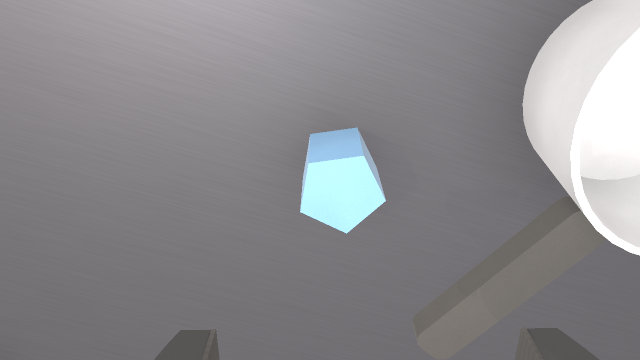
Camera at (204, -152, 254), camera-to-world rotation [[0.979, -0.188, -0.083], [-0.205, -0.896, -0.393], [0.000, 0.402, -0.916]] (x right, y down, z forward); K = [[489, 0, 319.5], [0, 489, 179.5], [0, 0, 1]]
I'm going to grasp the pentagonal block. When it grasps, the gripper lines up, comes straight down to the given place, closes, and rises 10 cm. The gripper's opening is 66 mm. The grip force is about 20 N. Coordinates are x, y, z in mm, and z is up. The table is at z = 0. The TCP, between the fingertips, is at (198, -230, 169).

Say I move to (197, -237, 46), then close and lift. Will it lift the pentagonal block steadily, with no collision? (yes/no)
no
